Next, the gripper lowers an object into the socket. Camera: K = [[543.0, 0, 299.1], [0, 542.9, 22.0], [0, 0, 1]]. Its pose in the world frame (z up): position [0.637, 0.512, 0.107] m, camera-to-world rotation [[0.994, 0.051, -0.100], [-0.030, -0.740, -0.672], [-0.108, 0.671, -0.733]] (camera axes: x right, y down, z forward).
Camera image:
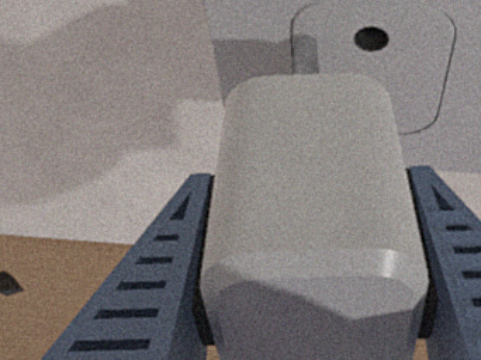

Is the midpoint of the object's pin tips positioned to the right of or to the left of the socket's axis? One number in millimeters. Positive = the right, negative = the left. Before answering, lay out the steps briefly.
Tip at (306, 81), socket at (368, 74)
Gap along the axis ≈ 1.5 mm
Pushed straight in, it lands at (307, 75)
Its miss has a component of 60.7 px to the left
Scale that way ≈ 5.15 px/mm
Offset = 60.7 / 5.15 = 11.8 mm
Final answer: -11.8
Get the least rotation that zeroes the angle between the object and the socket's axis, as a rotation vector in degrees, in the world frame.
[7, -7, 0]
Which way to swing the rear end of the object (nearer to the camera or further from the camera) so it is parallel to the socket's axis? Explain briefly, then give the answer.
Tip at (306, 81)
30 mm back along its center line: (311, 215)
If it were straight, that would be at (287, 227)
The difference has a component of 11.7 px nearer to the camera
At about 3.22 px/mm, that's 11.7 / 3.22 = 3.6 mm
Its rear end leans asin(3.6 / 30) = 7° that way, so its tip points further from the camera
Final answer: Further
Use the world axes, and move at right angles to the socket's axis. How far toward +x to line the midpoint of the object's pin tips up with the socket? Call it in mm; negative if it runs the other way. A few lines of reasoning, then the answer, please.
Move to the right ≈ 11.8 mm, along [1.00, -0.03, 0.00]
Move further from the camera ≈ -1.7 mm, along [-0.03, -1.00, 0.00]
x: 11.8 × 1.0 + -1.7 × -0.03 = 11.9 mm
Final answer: 11.9
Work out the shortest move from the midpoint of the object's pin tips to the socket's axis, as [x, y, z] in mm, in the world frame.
[11.8, 1.3, 0.0]
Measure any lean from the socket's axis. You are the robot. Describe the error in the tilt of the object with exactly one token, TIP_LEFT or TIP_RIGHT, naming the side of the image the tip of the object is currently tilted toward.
TIP_LEFT
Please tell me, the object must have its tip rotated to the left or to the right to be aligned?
To the right.
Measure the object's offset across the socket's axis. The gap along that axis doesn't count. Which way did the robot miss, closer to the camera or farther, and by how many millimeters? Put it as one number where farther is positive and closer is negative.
+1.7 mm
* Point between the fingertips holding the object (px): (310, 189)
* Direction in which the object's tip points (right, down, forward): [-0.01, -0.58, 0.81]
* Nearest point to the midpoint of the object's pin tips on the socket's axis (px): (368, 80)
